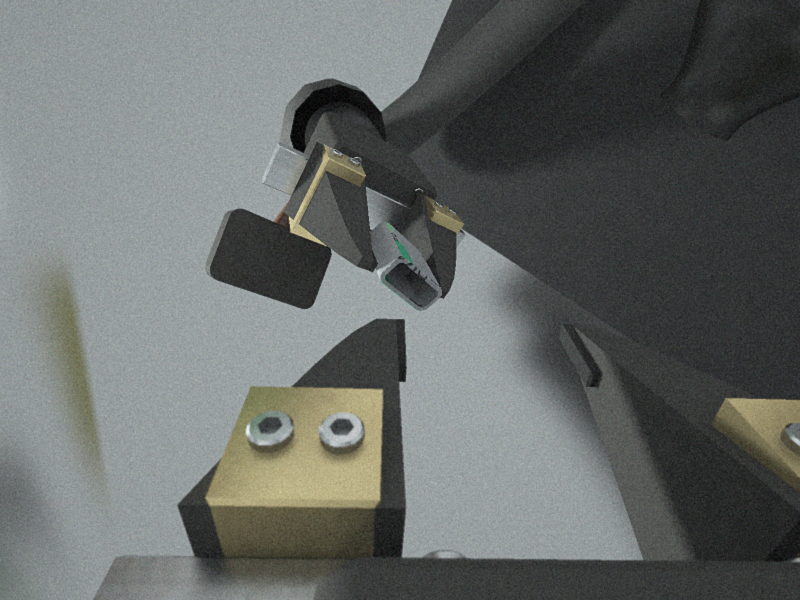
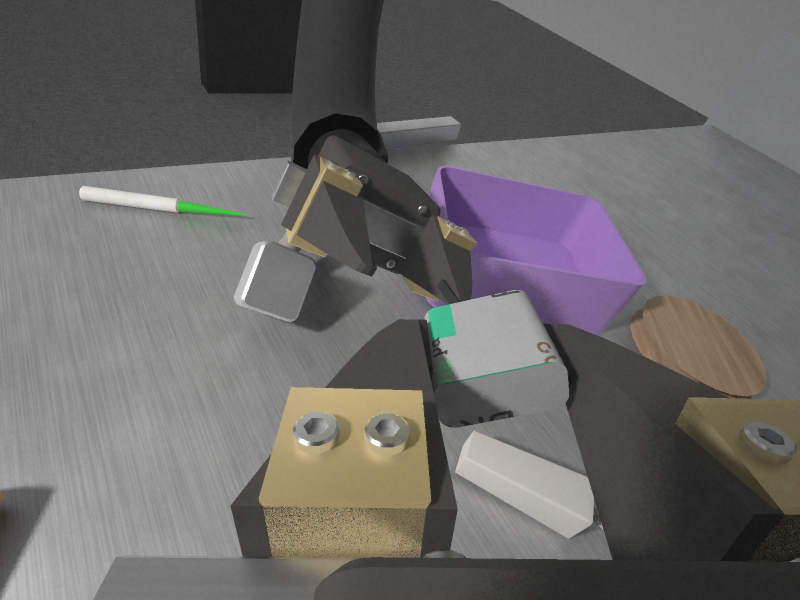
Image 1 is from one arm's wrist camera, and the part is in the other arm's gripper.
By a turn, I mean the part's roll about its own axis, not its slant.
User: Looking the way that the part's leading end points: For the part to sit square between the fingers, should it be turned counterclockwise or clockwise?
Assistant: Clockwise
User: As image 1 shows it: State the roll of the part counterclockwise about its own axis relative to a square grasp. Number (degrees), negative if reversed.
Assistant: -17.0
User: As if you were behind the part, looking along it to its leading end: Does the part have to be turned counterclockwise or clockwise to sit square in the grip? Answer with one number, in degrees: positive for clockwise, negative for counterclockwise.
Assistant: 17.0
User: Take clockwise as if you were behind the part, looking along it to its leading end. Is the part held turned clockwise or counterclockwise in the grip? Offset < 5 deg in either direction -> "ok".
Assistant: Counterclockwise
